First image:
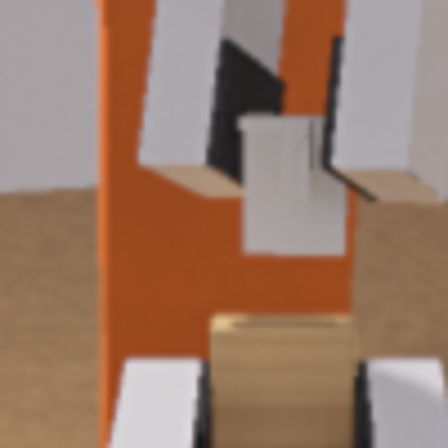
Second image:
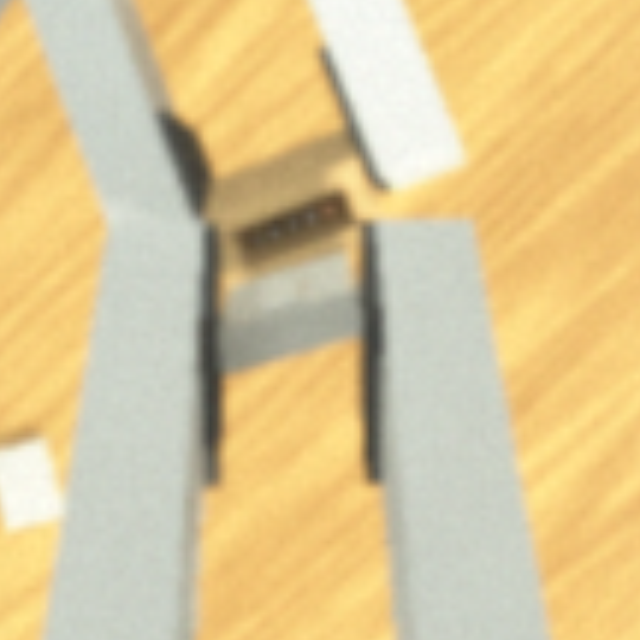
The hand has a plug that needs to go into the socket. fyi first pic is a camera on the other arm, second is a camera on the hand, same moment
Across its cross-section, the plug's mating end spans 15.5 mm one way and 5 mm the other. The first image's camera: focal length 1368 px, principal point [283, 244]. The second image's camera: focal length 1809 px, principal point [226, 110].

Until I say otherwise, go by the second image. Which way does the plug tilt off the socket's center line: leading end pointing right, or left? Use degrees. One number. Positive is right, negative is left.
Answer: 1.2

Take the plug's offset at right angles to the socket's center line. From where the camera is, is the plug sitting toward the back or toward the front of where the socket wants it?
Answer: back

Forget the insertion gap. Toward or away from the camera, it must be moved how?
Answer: Toward the camera

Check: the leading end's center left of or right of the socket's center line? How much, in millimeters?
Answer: 0.0 mm

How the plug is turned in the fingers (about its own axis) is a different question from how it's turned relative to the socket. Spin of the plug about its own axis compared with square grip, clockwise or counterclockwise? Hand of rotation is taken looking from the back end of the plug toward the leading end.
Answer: counterclockwise
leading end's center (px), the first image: [295, 252]
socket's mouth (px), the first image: [283, 323]
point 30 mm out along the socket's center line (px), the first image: [283, 127]
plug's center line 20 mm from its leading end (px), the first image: [296, 124]
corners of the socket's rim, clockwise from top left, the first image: [231, 319], [335, 319], [336, 326], [229, 326]
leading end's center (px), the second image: [294, 287]
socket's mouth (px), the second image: [294, 228]
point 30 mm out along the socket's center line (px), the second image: [294, 294]
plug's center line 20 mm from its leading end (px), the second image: [290, 330]
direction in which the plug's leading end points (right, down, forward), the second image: [0.06, -0.15, 0.99]
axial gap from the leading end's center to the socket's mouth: 10.4 mm
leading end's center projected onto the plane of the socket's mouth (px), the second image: [294, 265]
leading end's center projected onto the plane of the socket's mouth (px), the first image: [295, 317]
